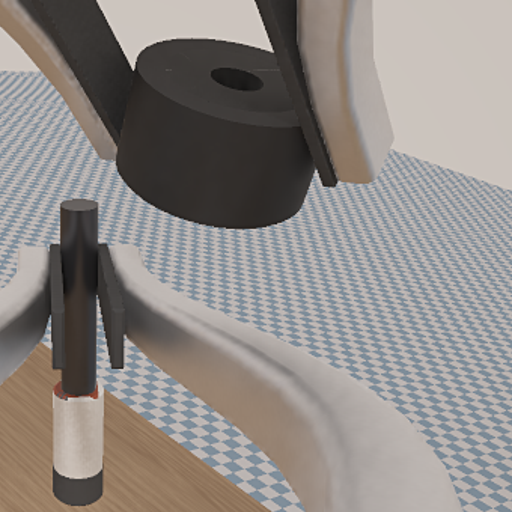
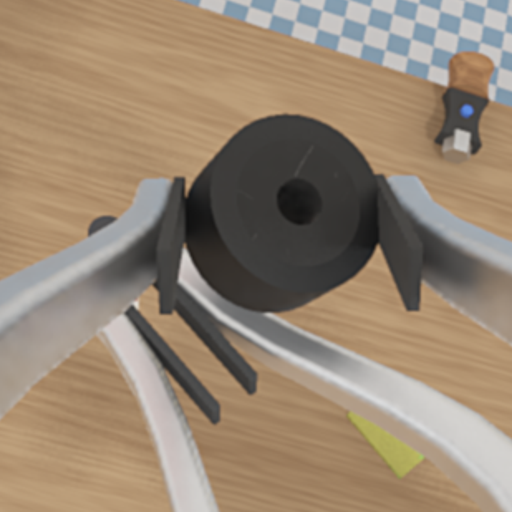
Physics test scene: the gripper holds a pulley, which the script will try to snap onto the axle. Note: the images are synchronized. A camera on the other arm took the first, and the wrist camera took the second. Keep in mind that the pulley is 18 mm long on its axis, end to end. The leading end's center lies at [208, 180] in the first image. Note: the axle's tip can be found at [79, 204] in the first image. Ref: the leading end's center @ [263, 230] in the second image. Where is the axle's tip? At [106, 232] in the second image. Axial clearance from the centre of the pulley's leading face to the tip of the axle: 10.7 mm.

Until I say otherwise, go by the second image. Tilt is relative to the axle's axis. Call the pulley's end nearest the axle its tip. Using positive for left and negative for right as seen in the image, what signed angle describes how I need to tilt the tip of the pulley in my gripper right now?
-14.9°
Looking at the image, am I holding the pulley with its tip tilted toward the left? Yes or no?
Yes
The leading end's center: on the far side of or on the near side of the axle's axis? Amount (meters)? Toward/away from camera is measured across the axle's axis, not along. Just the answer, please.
0.0012 m to the near side
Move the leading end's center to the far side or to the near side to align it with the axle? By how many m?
0.0012 m to the far side
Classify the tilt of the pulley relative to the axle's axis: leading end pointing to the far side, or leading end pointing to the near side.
far side
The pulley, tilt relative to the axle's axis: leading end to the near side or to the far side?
far side
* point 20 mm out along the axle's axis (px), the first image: [79, 98]
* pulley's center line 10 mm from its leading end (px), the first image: [224, 125]
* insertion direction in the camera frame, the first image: [0.02, 0.89, 0.46]
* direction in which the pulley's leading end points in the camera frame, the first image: [-0.14, 0.76, 0.63]
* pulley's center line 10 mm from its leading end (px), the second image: [282, 214]
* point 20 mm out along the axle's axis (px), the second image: [102, 192]
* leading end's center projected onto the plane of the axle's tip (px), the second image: [257, 250]
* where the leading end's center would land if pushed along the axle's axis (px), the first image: [204, 241]
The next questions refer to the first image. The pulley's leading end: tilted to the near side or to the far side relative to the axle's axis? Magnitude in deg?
11.5 degrees to the far side
